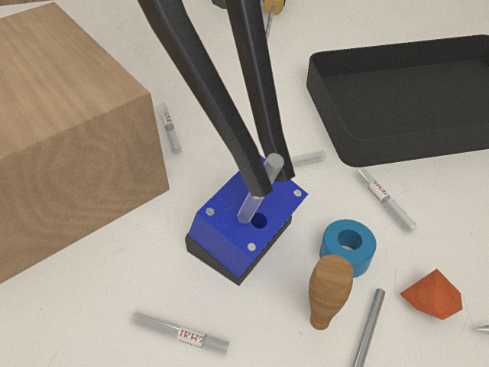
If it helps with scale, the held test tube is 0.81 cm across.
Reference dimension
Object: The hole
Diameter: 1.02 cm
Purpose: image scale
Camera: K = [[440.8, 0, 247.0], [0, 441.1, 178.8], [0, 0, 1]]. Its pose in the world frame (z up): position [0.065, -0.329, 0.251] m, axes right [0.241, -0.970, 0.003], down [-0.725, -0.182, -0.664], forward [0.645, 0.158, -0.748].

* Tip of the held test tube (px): [243, 218]
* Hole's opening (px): [258, 220]
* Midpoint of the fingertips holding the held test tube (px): [273, 185]
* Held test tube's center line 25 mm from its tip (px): [255, 196]
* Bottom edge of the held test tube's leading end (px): [243, 223]
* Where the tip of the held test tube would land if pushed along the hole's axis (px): [243, 218]
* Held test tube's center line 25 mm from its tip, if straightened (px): [255, 198]

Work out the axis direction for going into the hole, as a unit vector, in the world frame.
[0.12, 0.29, -0.95]

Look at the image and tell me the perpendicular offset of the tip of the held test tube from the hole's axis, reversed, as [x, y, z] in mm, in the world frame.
[2.3, -8.7, -2.4]

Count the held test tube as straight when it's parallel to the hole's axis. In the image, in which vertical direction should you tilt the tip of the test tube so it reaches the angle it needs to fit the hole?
Up

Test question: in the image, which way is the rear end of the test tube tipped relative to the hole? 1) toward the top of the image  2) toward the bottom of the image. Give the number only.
1

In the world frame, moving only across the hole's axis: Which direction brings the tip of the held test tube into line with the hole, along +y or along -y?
-y

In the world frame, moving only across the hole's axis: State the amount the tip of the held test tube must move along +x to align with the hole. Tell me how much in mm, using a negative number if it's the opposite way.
2.3

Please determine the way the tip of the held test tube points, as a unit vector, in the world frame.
[0.07, 0.29, -0.96]

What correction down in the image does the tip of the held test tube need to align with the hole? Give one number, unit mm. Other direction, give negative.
0.4

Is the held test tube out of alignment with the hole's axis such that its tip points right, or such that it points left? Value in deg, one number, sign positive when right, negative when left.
0

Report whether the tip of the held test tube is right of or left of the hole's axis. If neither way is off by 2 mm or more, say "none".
Left
